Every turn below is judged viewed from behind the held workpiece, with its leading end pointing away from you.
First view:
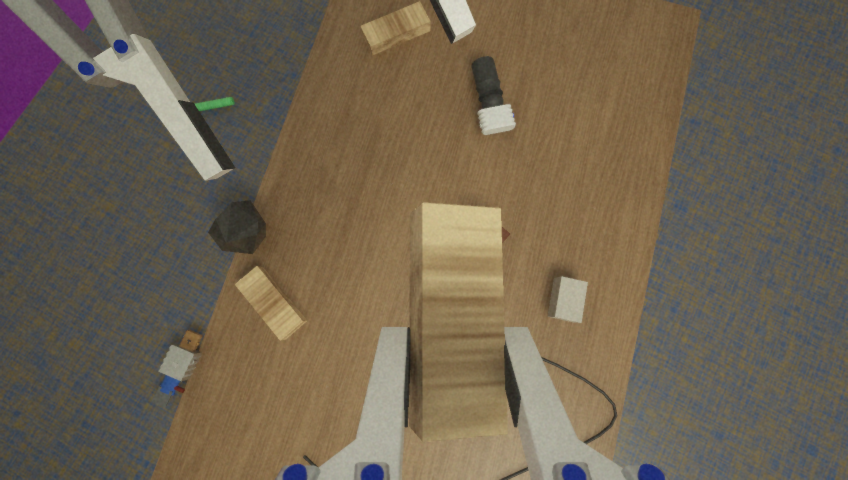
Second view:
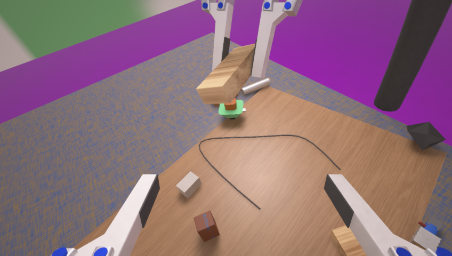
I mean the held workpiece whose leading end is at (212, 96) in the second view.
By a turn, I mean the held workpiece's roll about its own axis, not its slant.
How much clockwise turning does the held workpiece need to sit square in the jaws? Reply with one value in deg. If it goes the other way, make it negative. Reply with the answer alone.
-16.2
